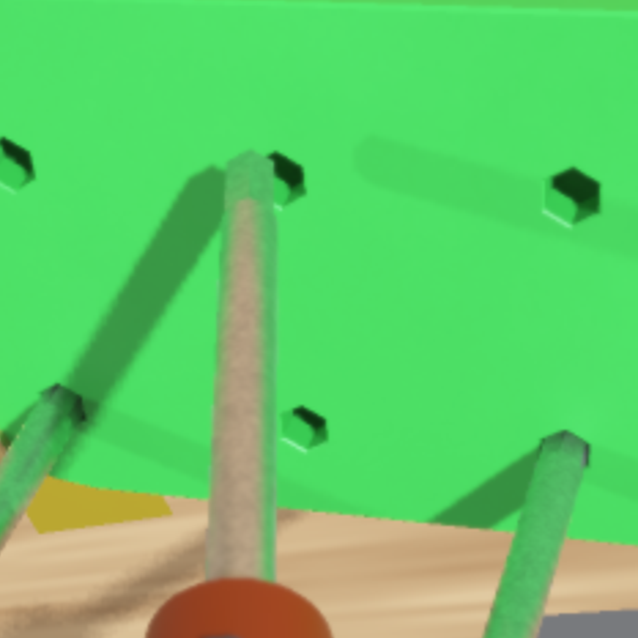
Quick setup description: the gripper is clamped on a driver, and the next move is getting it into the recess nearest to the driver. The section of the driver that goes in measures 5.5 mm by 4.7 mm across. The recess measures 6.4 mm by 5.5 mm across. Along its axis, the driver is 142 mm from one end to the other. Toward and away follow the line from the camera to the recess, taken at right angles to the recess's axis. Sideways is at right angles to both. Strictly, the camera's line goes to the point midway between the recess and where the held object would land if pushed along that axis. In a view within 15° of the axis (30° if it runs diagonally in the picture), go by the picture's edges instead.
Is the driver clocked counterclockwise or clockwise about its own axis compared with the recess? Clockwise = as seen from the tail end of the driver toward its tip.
clockwise
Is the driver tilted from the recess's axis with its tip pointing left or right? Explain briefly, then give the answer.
Tip at x=250, y=172
50 mm back along its center line: x=243, y=483
If it were straight, that would be at x=73, y=477
The difference has a component of 149.1 px right
At about 12.43 px/mm, that's 149.1 / 12.43 = 12.0 mm
Its tail end leans asin(12.0 / 50) = 14° that way, so its tip points left
So: left
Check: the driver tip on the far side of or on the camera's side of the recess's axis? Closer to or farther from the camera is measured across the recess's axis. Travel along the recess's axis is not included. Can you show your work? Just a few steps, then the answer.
Tip at x=250, y=172, recess at x=278, y=180
Gap along the axis ≈ 9.0 mm
Pushed straight in, it lands at x=276, y=128
Its miss has a component of 42.4 px towards the camera
Scale that way ≈ 8.47 px/mm
Offset = 42.4 / 8.47 = 5.0 mm
So: camera's side
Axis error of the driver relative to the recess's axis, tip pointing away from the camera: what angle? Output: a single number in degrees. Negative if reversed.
9
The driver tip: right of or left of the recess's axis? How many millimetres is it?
left, 2.8 mm
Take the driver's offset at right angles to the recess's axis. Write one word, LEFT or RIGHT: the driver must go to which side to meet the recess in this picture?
RIGHT
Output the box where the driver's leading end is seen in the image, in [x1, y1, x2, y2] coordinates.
[226, 148, 274, 196]
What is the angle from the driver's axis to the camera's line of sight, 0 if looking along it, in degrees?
28°
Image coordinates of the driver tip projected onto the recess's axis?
x=253, y=225
